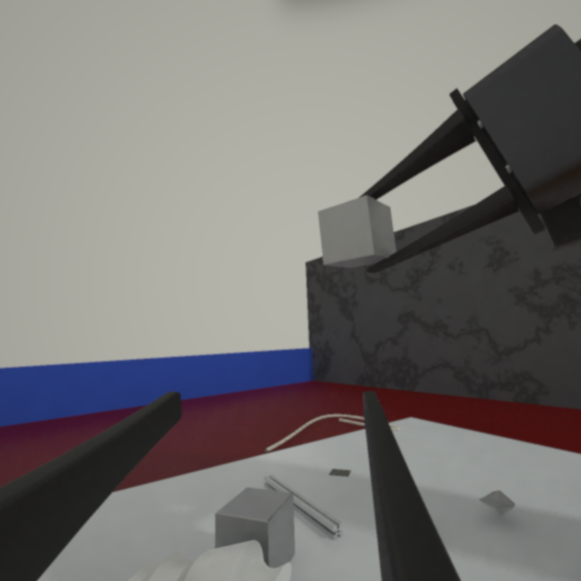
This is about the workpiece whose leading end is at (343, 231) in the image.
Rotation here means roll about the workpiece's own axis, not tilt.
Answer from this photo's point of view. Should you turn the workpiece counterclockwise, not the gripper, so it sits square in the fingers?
yes

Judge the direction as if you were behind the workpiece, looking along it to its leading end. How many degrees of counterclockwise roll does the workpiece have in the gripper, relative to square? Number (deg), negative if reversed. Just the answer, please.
+17.6

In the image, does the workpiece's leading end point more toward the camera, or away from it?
toward

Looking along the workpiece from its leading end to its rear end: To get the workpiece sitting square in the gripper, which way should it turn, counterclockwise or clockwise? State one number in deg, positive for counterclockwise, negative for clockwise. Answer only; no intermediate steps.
+17.6
